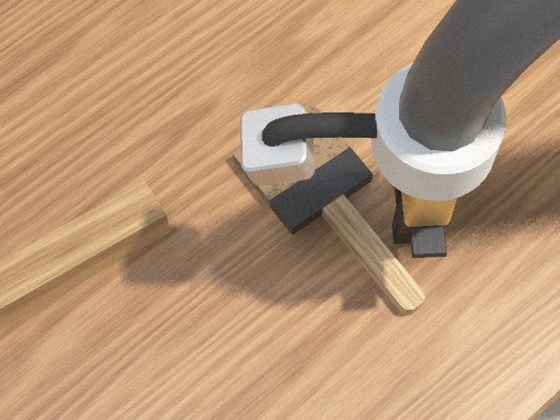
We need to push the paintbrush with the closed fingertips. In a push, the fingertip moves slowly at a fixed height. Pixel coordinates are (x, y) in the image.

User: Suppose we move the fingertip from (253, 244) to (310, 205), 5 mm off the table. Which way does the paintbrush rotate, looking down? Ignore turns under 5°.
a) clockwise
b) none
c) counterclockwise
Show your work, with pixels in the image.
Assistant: In the image, it goes mostly right.
The center of mass is at (324, 194).
The push's line passes through the center of mass.
Pushing right, through the center of mass, slides it with almost no turn.
Answer: b
